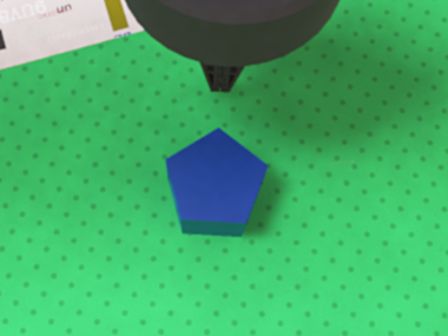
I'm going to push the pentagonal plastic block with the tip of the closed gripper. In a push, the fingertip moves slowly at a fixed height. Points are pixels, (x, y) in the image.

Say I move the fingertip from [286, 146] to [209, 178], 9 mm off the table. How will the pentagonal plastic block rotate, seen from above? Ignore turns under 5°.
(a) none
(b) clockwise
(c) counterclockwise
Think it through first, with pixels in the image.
In the image, it goes mostly left.
The center of mass is at [214, 187].
The push's line passes above the center of mass.
Pushing left, above the center of mass, turns it counterclockwise.
Answer: c
